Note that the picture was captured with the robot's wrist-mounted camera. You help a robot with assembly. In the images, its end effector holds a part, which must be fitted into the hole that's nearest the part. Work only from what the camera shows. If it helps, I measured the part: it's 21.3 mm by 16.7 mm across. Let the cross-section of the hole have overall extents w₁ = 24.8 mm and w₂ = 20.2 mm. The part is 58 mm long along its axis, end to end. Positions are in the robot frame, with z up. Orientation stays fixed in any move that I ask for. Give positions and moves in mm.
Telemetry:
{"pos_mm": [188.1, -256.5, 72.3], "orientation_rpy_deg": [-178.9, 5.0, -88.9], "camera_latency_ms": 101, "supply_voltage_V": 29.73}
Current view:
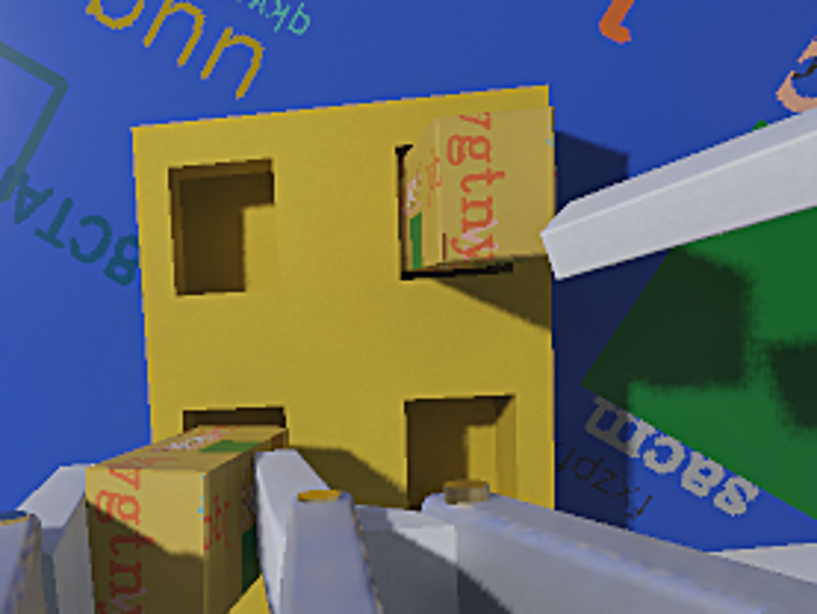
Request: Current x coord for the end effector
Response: 188.1
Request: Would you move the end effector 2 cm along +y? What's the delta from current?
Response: [0.0, 20.0, 0.0]
